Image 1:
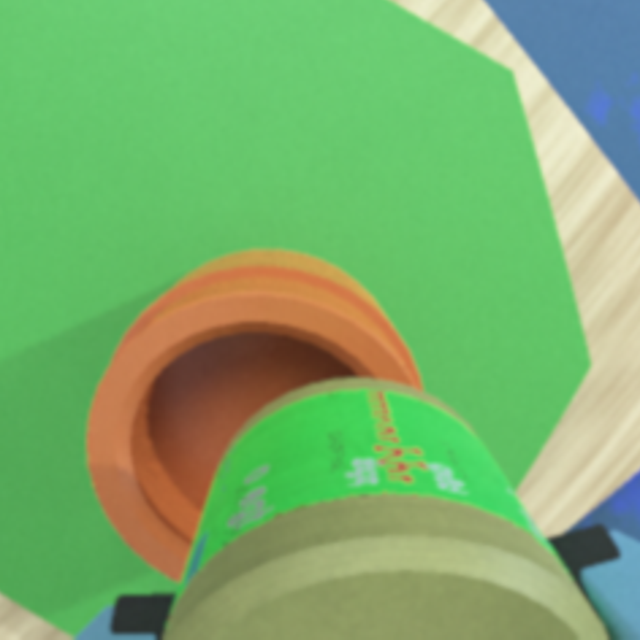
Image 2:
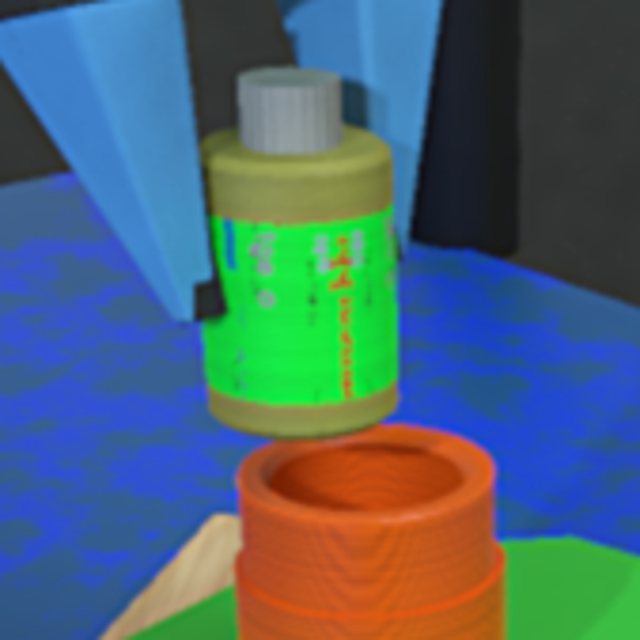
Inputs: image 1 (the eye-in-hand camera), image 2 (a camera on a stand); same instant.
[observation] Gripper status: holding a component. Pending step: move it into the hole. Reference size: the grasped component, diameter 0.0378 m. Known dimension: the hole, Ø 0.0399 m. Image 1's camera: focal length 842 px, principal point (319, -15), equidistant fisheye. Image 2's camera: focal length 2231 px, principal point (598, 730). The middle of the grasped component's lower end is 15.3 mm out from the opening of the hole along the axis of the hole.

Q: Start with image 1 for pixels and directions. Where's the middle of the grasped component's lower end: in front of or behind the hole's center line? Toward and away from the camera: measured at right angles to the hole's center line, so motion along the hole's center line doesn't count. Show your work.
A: Image 1: leading end at (354, 502), hole at (258, 457)
Image 2: leading end at (304, 411), hole at (366, 469)
Let g be the gap along the axis, d the offset away from image 1's camera, and s the offset to the right in image 1
s ≈ 13.3 mm
In image 1 it looks 5.0 mm out along the axis: 0.33 g + 0.93 d - 0.14 s = 5.0
In image 2 it looks 11.8 mm out along the axis: 0.92 g + 0.31 d - 0.23 s = 11.8
Solving: g = 15.5 mm, d = 1.9 mm
Answer: Behind
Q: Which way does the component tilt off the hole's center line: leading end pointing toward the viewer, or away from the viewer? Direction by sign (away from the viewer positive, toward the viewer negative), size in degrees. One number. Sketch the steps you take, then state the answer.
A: If it were straight, the component would be seen about 22° from end-on
It's seen about 23° from end-on
Its tail end leans 23 - 22 = 1° away from the viewer, so its leading end points toward the viewer
Answer: -1
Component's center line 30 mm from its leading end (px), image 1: (368, 608)
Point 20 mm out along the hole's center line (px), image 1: (252, 505)
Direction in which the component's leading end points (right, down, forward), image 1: [-0.01, 0.22, 0.98]
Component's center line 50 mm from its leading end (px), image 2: (292, 160)
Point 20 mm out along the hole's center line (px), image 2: (362, 377)
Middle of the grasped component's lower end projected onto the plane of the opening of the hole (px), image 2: (308, 482)
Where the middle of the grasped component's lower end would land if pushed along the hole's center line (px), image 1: (347, 467)
